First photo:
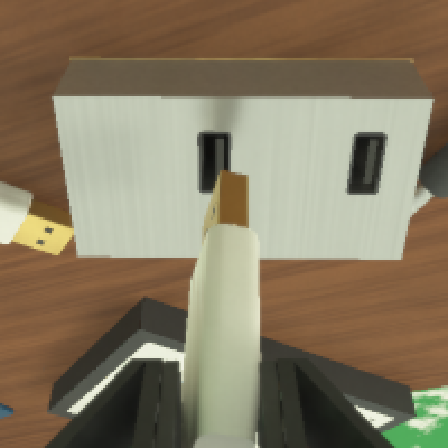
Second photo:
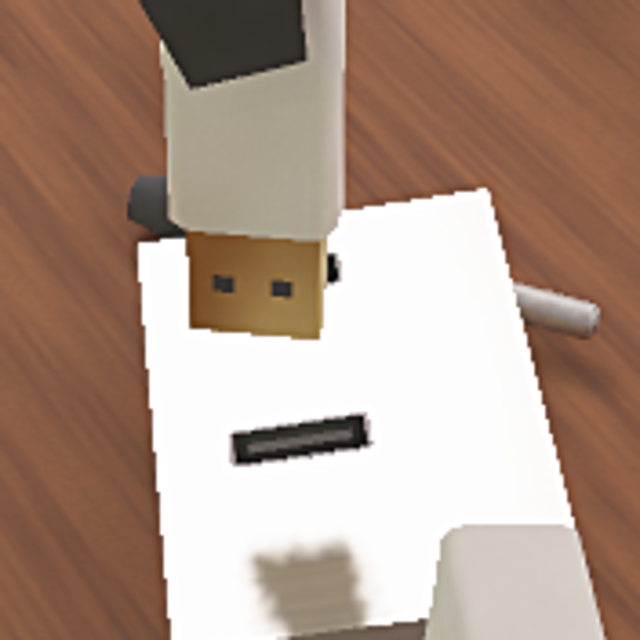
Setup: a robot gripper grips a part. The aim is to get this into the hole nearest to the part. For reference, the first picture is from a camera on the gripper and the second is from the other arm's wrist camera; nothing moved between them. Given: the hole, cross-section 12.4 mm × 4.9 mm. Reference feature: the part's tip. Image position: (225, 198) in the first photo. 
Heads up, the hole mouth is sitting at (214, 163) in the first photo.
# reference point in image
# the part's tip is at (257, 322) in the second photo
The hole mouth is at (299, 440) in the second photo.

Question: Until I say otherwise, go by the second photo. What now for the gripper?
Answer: Swing the part's rear end 7 degrees left, pivoting on its tip. Turn it 14 degrees counterclockwise, as seen from its rear end. Shift the part 2 mm right and 2 mm toward the camera. Then push it straight in.
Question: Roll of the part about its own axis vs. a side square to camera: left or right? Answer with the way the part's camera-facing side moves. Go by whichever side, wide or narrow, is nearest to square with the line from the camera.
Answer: Left
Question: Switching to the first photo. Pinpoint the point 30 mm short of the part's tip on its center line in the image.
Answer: (218, 374)
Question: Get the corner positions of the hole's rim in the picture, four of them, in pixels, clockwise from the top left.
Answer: (200, 133), (228, 134), (228, 191), (201, 191)
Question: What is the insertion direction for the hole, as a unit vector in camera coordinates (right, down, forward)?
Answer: [0.01, -0.52, 0.86]
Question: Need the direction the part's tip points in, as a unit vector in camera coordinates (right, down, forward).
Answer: [0.03, -0.62, 0.78]
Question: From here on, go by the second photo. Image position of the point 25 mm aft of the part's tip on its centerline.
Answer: (254, 91)
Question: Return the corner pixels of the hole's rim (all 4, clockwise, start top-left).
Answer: (231, 434), (363, 414), (369, 446), (235, 466)
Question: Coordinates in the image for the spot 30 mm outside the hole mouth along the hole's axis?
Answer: (254, 174)
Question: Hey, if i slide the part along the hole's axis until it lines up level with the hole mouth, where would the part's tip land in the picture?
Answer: (276, 430)
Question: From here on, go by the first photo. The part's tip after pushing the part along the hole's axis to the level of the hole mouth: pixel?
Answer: (225, 154)
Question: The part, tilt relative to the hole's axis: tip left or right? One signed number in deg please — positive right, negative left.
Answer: 1
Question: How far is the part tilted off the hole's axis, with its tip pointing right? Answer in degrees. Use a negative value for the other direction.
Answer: 1
